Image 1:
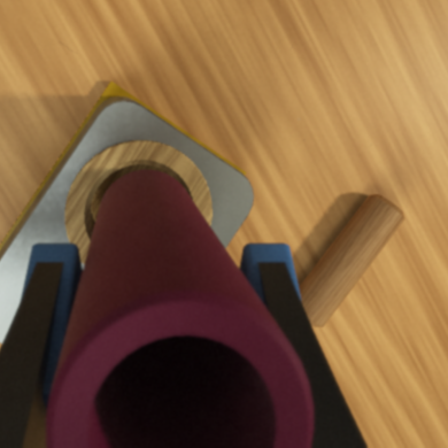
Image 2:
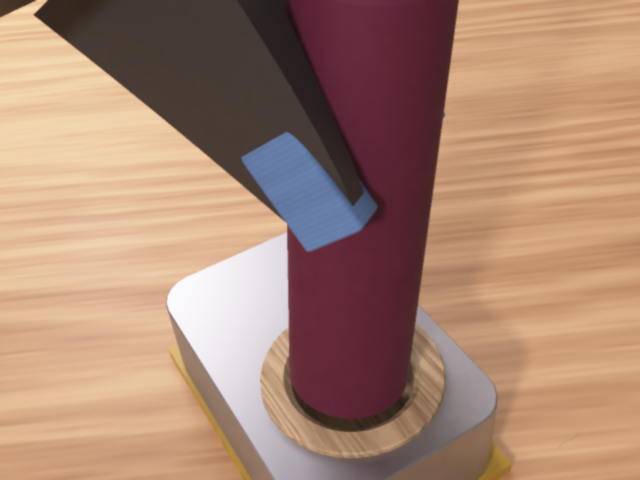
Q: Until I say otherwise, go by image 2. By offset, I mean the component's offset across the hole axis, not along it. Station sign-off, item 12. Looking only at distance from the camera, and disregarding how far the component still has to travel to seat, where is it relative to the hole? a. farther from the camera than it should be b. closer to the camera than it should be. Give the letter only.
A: b
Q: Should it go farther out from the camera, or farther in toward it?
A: Farther out from the camera, 1.6 mm.
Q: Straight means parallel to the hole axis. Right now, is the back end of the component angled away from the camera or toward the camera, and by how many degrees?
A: Away from the camera, 2 degrees
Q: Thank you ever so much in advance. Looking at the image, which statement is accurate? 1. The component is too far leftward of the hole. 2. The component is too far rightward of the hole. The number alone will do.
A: 1
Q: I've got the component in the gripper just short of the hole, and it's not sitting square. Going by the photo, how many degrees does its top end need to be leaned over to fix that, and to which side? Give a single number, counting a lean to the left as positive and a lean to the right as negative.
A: 5°
